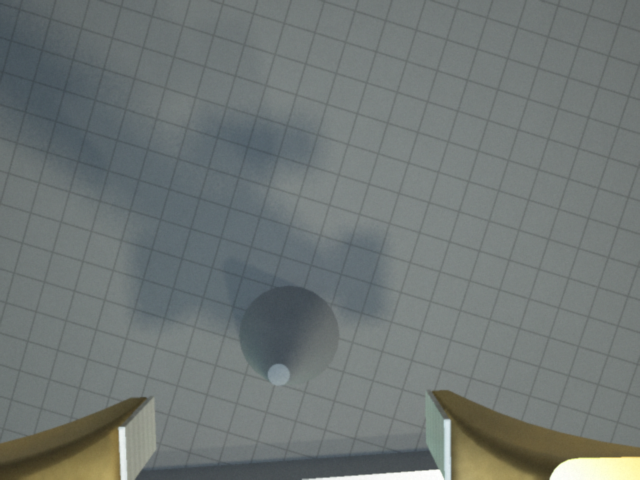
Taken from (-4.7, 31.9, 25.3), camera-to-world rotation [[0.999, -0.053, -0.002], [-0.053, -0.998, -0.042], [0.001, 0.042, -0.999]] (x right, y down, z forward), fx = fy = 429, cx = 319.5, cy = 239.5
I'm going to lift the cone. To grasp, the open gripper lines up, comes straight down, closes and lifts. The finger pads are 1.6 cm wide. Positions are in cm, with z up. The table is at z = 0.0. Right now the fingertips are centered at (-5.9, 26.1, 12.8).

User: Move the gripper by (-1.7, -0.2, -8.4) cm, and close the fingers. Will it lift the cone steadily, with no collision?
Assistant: Yes.

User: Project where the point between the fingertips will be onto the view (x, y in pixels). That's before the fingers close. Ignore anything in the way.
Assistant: (267, 347)
